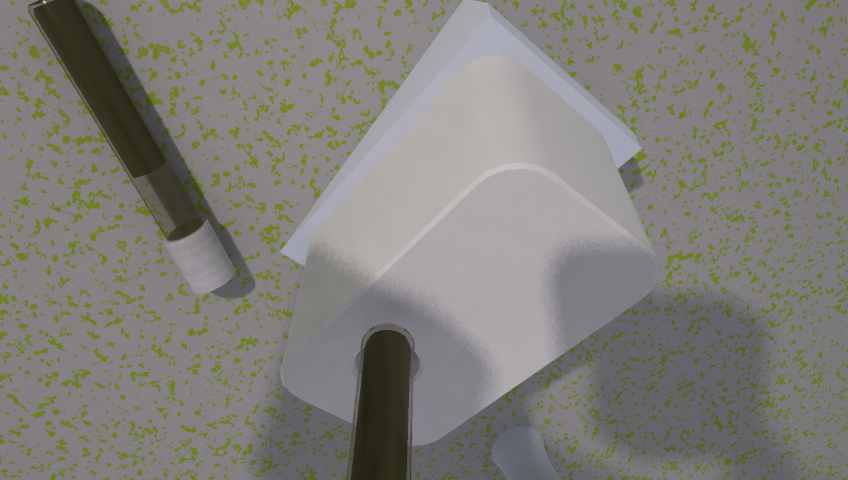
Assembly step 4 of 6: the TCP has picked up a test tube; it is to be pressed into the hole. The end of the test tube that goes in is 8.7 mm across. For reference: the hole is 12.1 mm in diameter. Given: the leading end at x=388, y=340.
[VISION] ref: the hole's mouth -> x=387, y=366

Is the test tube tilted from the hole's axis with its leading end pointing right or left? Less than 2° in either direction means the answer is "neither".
neither
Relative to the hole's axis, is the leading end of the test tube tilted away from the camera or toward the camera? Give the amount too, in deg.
0°
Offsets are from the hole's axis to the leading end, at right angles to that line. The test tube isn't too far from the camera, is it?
No, it isn't.
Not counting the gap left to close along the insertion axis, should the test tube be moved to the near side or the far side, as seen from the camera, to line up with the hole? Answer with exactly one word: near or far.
far
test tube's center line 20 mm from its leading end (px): x=380, y=448
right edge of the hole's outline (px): x=419, y=368
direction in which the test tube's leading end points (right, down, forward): [0.01, -0.63, 0.78]
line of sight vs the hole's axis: 50°
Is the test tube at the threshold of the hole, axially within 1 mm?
no
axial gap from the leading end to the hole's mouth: 5.8 mm
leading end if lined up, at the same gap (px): x=385, y=392
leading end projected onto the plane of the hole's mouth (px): x=389, y=314
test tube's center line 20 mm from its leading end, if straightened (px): x=381, y=448
